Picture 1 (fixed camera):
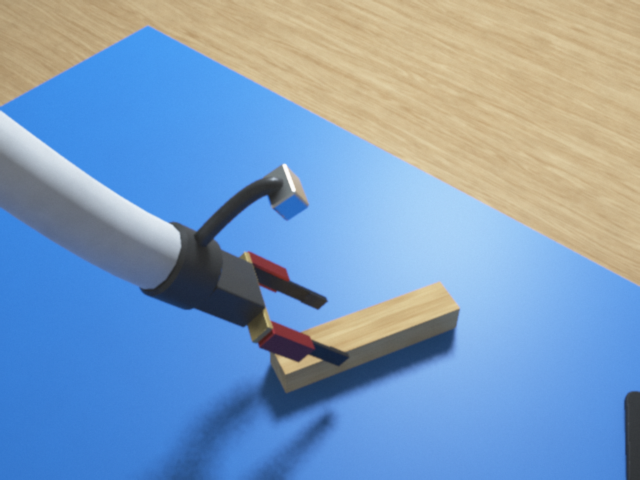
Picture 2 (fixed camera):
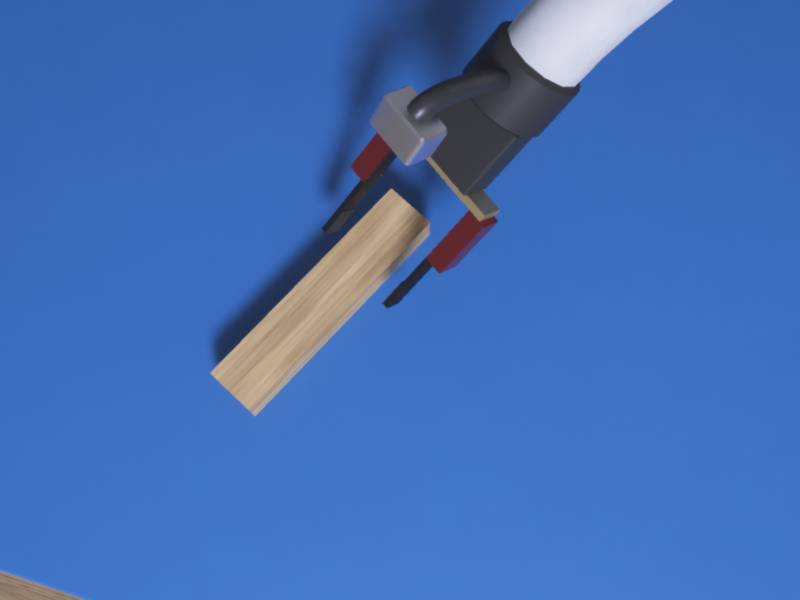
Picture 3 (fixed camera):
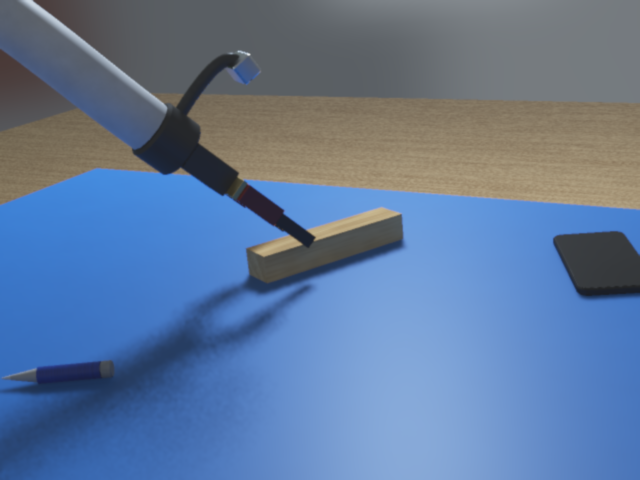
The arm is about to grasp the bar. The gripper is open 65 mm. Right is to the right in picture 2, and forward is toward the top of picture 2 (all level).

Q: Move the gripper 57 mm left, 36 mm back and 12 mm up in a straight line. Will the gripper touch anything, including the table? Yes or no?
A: No
